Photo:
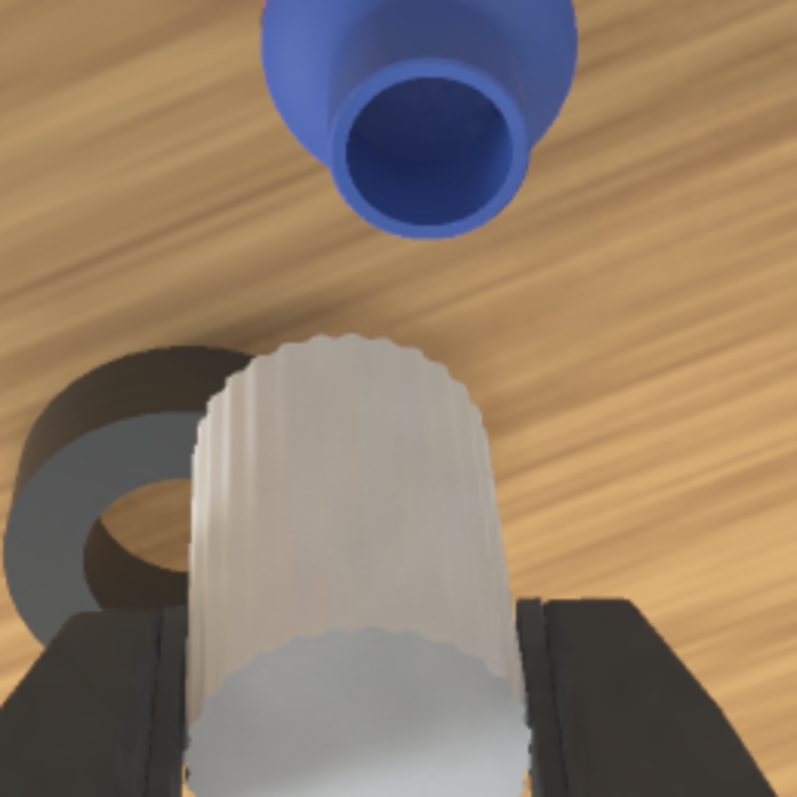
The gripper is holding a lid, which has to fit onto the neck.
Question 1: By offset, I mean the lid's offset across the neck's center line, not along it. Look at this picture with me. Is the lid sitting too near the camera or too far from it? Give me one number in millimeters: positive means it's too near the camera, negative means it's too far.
-13.2 mm
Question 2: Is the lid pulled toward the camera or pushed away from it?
pushed
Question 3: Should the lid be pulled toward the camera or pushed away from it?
pulled
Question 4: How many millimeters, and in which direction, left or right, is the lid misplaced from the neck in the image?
7.1 mm, left
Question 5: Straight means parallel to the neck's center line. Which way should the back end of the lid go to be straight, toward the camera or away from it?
Toward the camera, by 2°.
